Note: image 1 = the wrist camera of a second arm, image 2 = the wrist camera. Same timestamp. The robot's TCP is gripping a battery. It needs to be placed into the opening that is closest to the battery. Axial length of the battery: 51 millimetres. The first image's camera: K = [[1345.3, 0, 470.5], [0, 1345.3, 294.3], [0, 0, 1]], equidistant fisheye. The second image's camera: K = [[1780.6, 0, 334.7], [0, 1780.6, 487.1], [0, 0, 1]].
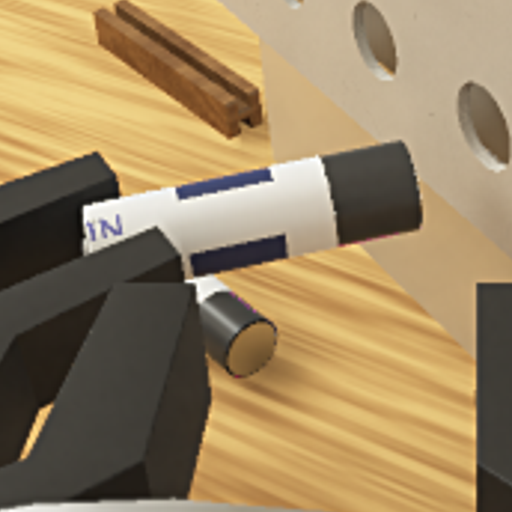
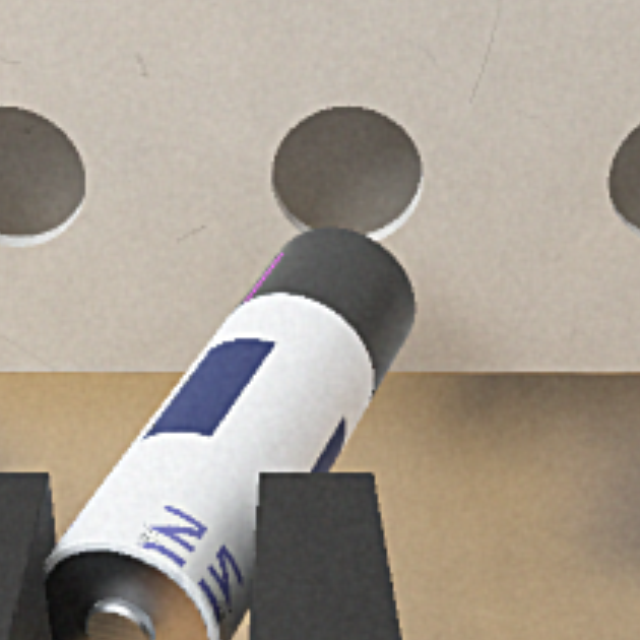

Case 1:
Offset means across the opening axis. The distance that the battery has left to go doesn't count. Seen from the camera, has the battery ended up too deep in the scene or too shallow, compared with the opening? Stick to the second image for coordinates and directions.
Too deep
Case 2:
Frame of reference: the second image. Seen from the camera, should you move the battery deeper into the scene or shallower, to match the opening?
Shallower
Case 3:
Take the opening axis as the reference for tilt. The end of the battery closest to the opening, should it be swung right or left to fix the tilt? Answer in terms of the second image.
It should be swung left.
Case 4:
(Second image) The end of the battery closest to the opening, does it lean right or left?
It leans right.
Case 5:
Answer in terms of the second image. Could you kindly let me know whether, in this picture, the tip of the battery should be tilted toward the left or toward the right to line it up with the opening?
The tip should be tilted toward the left.
